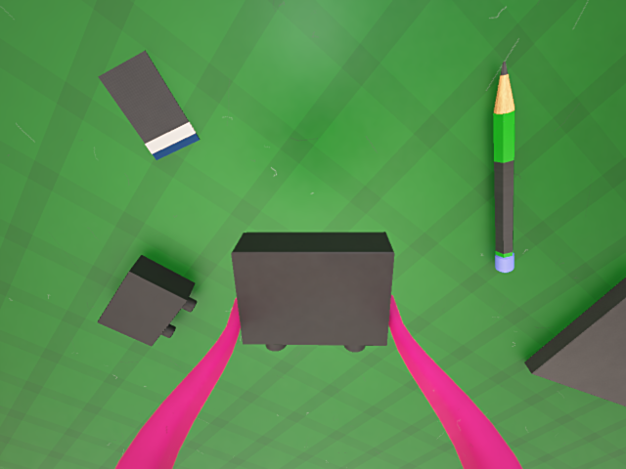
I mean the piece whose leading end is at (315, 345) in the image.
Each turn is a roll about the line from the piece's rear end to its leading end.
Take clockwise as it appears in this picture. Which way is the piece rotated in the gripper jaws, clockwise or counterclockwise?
clockwise
